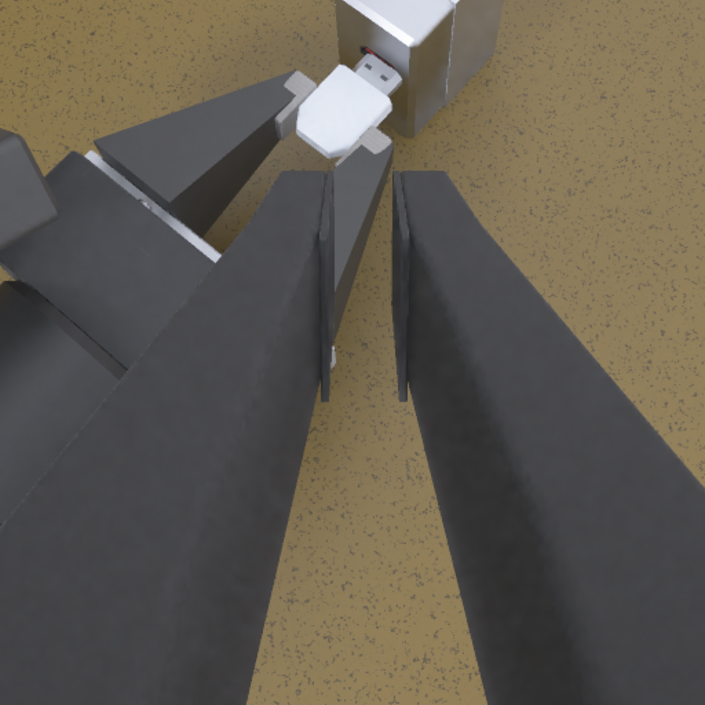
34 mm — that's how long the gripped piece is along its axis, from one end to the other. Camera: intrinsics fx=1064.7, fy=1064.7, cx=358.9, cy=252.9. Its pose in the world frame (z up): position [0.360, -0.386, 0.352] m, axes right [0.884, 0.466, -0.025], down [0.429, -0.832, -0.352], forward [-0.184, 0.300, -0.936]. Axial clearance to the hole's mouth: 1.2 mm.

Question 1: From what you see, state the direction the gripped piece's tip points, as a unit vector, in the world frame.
[0.21, 0.98, 0.00]
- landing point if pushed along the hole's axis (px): [387, 63]
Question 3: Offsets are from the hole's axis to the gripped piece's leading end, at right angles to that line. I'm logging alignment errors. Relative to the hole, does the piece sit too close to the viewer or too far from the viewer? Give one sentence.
It sits too close to the viewer.
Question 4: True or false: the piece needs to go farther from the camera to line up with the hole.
True
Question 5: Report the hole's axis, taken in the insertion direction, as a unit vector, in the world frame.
[0.21, 0.98, 0.00]
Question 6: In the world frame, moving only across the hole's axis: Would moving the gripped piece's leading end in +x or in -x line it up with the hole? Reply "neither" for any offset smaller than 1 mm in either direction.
-x
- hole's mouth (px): [379, 60]
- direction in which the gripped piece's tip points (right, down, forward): [0.64, -0.72, 0.25]
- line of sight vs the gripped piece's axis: 67°
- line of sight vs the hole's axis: 67°
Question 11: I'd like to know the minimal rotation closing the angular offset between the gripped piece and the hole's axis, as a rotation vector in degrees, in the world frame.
[0, 0, 0]
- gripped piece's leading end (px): [385, 66]
